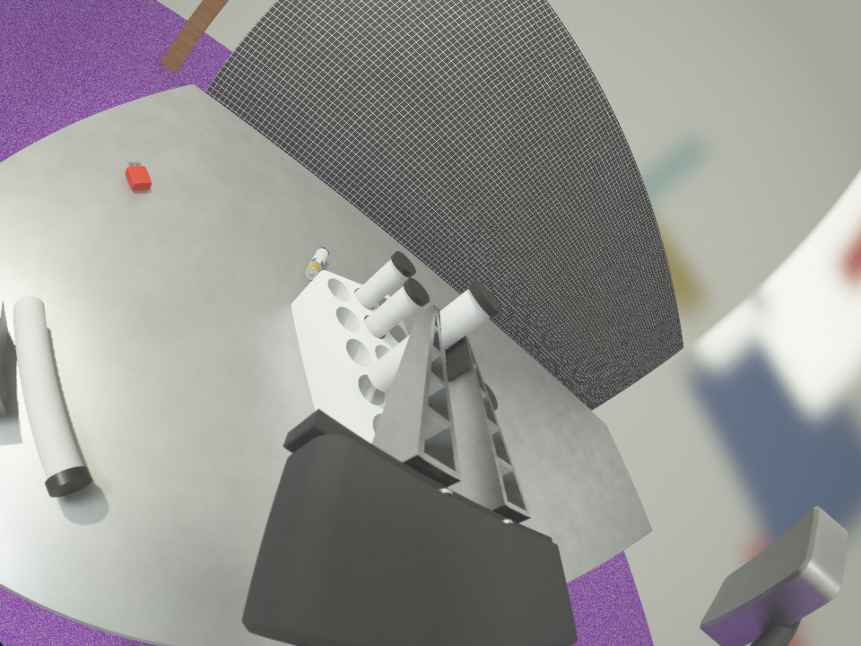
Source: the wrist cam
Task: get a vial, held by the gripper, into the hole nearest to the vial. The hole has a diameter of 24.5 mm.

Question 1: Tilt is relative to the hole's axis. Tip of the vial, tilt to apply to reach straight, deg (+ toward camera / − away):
-2°

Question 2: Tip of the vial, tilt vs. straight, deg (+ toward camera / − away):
2°

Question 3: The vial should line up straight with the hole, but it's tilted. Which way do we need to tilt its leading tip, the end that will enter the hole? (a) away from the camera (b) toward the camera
a

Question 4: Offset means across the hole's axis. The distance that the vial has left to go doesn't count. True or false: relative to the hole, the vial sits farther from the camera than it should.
False

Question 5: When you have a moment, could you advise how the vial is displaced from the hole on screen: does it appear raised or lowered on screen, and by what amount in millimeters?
Raised, 3.3 mm

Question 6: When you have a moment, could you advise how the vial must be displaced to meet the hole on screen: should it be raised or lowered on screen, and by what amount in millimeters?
Lowered, 3.3 mm

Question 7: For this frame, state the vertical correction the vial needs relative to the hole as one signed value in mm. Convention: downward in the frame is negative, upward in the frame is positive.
-3.3 mm
